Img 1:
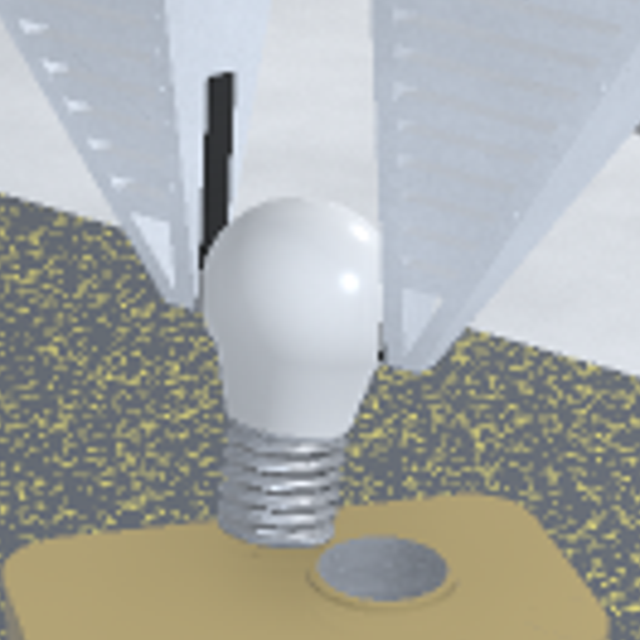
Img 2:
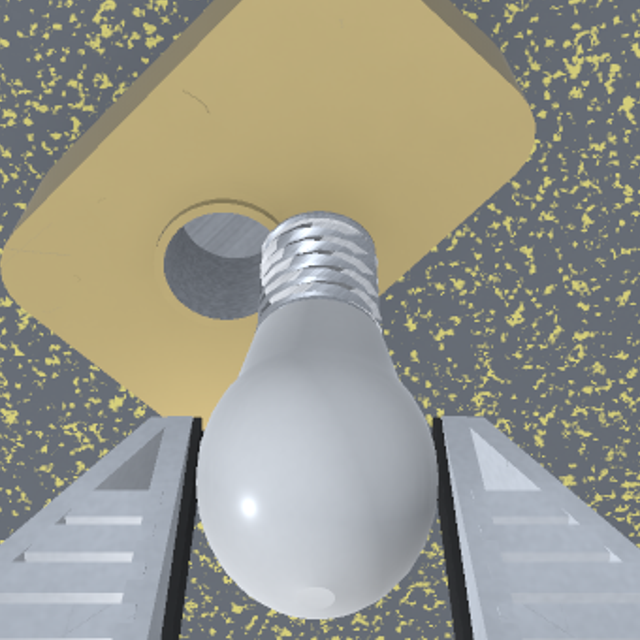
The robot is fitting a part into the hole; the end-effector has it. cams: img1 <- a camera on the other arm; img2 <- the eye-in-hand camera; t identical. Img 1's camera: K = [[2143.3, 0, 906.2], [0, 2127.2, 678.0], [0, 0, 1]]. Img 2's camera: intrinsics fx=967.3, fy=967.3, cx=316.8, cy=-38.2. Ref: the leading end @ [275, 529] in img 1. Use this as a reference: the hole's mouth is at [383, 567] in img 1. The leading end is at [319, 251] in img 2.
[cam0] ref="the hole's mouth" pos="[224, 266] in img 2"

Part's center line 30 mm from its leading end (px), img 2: [317, 486]
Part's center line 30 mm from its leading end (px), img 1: [305, 285]

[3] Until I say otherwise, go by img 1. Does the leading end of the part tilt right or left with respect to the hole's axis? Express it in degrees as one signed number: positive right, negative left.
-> -6

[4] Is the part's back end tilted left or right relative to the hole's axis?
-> Right
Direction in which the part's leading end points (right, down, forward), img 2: [0.01, -0.46, 0.89]
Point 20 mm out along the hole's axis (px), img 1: [387, 420]
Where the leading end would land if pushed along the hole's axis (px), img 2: [319, 234]

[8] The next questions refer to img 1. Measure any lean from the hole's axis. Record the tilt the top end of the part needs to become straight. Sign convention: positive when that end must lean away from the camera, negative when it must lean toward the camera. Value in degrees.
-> -10°

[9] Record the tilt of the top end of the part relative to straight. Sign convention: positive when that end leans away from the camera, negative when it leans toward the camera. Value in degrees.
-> 10°
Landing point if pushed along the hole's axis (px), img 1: [275, 556]
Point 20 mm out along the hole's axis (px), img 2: [206, 375]
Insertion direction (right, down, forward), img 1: [-0.16, 0.83, 0.53]

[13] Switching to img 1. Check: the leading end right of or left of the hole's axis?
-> Left
